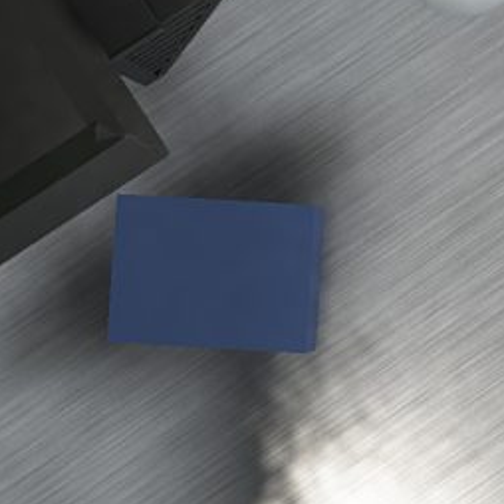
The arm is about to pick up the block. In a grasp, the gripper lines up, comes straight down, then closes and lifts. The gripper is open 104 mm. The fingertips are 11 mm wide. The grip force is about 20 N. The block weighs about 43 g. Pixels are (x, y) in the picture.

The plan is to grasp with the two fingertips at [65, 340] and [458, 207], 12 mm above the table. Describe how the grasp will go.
It's held firmly, and lifts cleanly.
